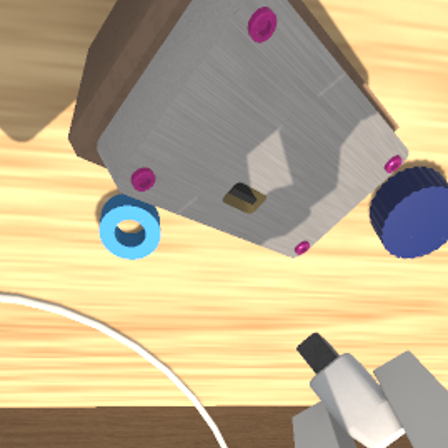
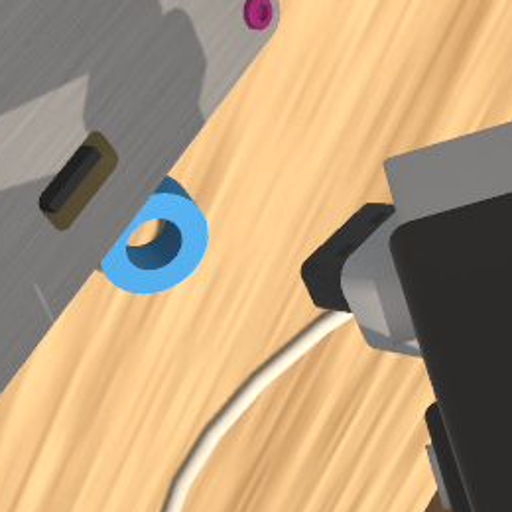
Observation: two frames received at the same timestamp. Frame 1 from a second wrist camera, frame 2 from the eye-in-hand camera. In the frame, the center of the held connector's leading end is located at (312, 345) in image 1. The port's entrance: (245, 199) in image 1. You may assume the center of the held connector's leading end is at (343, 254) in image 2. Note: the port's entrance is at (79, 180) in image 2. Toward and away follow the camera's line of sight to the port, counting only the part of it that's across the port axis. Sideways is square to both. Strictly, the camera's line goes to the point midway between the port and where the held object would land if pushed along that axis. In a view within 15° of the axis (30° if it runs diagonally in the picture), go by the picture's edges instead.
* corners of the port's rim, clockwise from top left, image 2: (96, 125), (122, 159), (62, 236), (34, 202)
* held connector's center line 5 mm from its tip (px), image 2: (376, 257)
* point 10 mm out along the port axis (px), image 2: (125, 188)
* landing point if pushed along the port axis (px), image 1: (231, 214)
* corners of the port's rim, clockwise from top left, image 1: (238, 180), (268, 197), (251, 215), (219, 201)
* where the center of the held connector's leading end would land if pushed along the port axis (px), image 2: (101, 206)
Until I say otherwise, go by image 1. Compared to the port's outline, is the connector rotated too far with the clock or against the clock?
with
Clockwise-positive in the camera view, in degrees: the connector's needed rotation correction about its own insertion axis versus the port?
-14°
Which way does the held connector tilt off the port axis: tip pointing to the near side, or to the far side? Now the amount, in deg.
far side, 2°
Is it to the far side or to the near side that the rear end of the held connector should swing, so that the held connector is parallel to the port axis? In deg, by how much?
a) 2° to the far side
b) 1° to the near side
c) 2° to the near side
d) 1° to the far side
a
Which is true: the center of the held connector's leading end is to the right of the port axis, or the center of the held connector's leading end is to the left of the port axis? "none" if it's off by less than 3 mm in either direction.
left
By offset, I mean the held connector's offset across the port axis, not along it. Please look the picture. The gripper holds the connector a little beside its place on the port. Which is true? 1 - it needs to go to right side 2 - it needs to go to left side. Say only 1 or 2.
1
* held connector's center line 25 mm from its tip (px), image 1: (378, 426)
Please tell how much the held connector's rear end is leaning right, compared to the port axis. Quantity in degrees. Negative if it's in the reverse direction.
7
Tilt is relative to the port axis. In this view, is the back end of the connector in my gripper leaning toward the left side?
No
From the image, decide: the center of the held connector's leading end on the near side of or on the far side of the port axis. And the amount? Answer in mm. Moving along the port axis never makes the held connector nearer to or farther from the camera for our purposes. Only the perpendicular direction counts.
far side, 2.1 mm
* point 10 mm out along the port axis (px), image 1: (262, 226)
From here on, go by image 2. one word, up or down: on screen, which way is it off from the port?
down
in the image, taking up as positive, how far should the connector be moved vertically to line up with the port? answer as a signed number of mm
+3.1 mm
